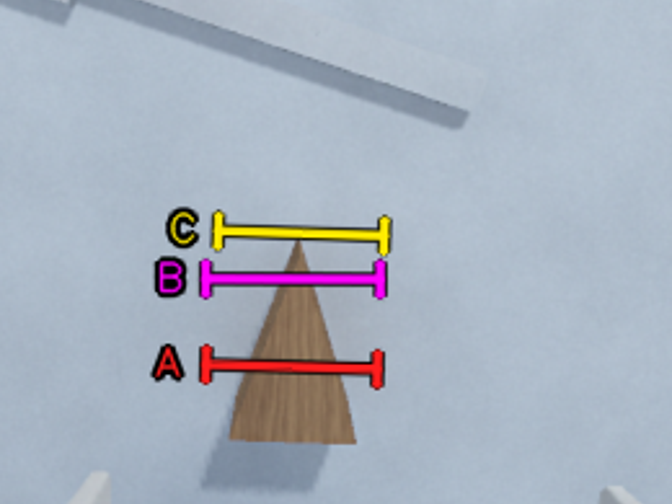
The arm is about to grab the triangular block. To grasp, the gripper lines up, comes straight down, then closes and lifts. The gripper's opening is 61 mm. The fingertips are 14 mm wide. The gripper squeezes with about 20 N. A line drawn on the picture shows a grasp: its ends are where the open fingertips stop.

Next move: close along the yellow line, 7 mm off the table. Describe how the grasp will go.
It's held firmly, and lifts cleanly.
